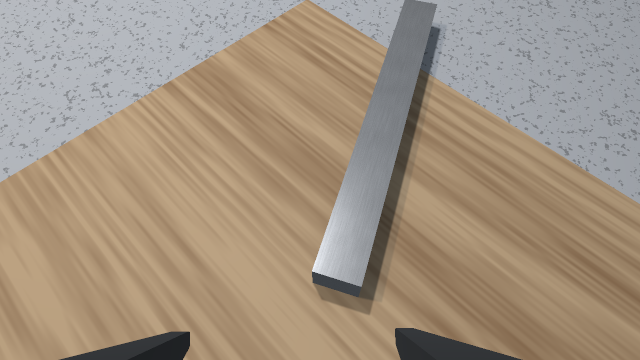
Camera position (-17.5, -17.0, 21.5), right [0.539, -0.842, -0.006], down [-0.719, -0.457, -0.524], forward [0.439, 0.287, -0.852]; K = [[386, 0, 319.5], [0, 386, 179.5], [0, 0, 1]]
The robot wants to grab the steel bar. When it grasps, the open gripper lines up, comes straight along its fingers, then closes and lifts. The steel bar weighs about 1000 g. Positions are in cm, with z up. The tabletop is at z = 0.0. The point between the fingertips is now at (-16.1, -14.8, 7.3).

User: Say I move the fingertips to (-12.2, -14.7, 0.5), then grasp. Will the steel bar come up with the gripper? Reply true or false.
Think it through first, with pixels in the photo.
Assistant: Open fingertips: (275, 293) and (406, 292)
Their height above the table: 0.5 cm
Way in: clear.
The fingers overlap it by 0.7 cm from their tips.
They only catch its edge, so the first finger pushes it aside.
Answer: false

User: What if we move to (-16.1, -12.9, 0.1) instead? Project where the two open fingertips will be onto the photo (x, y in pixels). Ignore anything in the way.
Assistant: (203, 341) and (340, 339)

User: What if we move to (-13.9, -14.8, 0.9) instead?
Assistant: (256, 321) and (394, 319)

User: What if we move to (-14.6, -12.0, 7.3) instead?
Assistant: (162, 260) and (347, 258)
